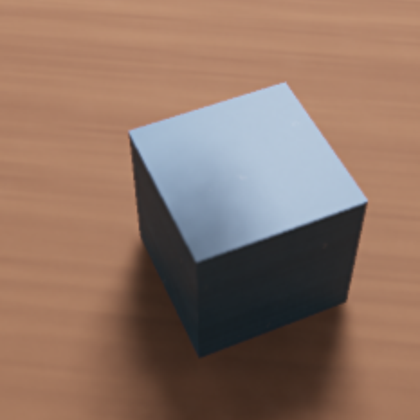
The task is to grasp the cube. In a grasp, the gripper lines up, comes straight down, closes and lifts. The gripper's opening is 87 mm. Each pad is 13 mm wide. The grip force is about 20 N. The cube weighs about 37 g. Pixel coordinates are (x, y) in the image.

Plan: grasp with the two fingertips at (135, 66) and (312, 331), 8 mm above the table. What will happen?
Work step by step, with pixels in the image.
Way in: clear.
The fingers overlap it by 27 mm from their tips.
Width at the pads: 34 mm
Once gripped, the pads press on it head-on.
Weight: about 37 g
Center of mass: (242, 220), 3 mm horizontally from the middle of where it's gripped
The pads can hold that.
Answer: It's held firmly, and lifts cleanly.
